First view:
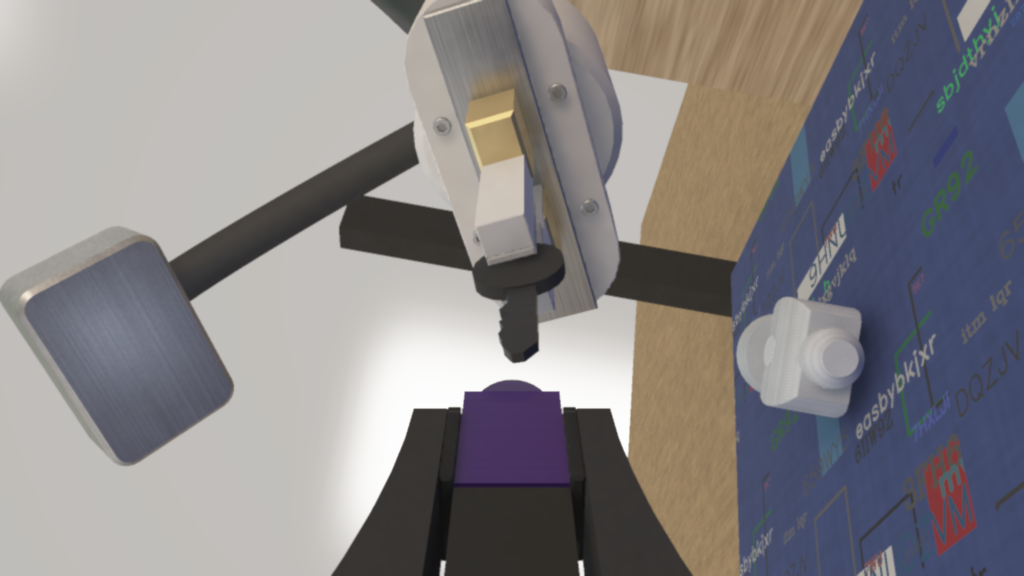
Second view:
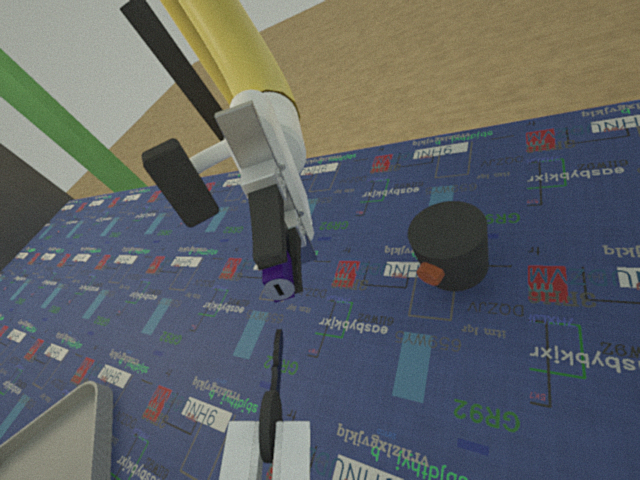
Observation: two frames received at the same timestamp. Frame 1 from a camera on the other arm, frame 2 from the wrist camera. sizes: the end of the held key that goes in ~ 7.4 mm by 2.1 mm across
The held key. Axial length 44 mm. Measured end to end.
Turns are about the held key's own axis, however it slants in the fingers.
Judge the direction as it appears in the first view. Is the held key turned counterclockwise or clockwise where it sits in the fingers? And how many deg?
7° clockwise
